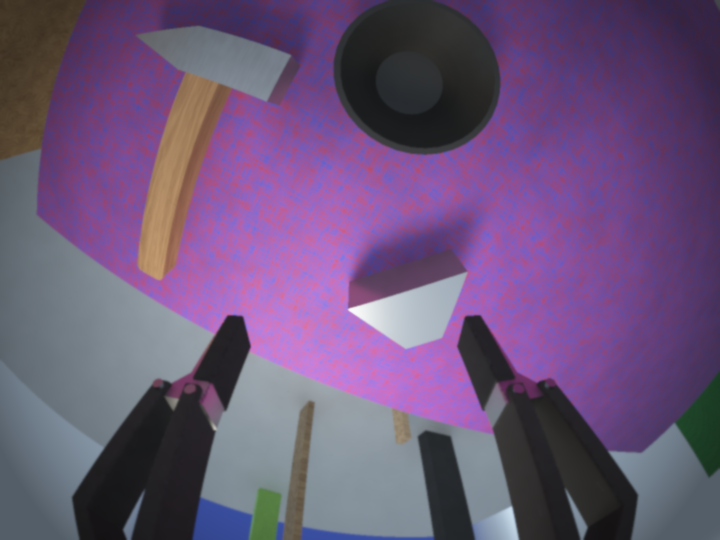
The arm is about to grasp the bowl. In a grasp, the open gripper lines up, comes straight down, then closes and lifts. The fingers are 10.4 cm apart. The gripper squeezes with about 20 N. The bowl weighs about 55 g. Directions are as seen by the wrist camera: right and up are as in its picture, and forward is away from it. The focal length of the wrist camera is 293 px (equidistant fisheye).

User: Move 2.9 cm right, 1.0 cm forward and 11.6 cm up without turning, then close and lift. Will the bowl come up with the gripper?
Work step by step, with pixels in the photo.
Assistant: Open fingertips: (313, 114) and (492, 125)
Their height above the table: 2.5 cm
Way in: clear.
The fingers overlap it by 1.3 cm from their tips.
Width at the pads: 8.2 cm
Once gripped, the pads press on it about 20° from head-on.
Weight: about 55 g
Center of mass: (414, 78), 2.4 cm horizontally from the middle of where it's gripped
The pads can hold that.
Answer: Yes.
